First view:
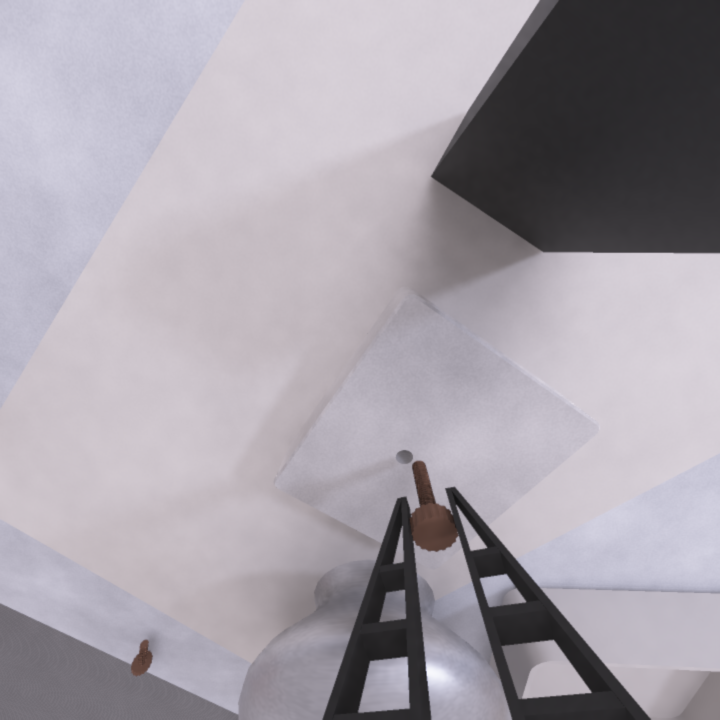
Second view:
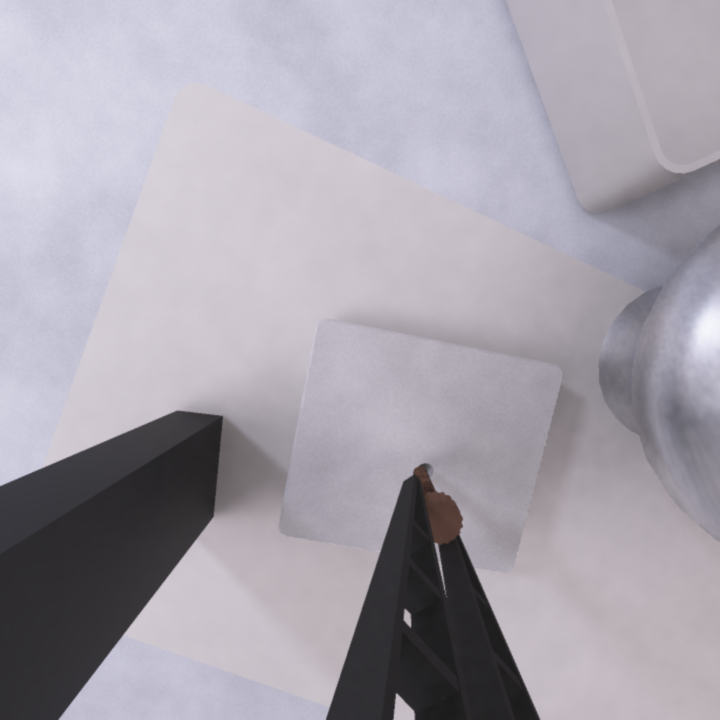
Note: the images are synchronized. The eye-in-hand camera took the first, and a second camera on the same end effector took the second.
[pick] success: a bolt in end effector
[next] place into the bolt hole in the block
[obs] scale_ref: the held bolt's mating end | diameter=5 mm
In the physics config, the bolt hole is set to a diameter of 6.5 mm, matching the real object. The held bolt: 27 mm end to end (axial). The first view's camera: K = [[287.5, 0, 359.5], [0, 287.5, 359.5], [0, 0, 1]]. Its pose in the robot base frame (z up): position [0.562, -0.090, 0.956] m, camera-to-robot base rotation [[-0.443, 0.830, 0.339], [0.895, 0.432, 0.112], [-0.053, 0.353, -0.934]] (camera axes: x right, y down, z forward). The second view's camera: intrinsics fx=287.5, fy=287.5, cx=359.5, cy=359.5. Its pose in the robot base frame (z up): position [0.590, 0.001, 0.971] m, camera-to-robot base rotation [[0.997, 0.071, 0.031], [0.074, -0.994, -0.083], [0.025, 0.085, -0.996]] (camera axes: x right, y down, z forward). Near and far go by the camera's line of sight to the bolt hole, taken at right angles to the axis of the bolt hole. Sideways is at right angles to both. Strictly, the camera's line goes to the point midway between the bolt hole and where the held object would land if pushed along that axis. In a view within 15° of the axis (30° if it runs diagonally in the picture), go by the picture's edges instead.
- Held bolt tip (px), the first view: [418, 465]
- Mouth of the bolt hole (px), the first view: [404, 457]
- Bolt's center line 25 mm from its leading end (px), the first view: [433, 528]
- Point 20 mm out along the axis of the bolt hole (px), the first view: [410, 500]
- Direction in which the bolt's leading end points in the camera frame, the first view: [0.04, -0.32, 0.95]
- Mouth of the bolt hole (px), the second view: [425, 471]
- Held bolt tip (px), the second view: [419, 472]
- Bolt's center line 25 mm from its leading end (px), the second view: [437, 517]
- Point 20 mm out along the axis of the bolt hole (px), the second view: [441, 502]
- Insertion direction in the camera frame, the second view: [-0.03, -0.09, 1.00]
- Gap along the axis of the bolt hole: 7.0 mm
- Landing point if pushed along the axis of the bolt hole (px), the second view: [415, 463]
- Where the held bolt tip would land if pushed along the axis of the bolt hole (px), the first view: [416, 452]

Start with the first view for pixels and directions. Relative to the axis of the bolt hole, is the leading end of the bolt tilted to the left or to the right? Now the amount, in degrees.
Left, 1°

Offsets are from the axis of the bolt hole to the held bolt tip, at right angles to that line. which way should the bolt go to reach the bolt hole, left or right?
left

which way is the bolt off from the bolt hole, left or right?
right

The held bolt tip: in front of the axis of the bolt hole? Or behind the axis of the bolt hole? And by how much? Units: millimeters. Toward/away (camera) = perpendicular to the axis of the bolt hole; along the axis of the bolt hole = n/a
In front, 1.4 mm

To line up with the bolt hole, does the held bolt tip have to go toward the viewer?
No

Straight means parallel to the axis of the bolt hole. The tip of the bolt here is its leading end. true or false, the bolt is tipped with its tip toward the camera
false

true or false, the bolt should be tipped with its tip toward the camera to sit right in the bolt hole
true
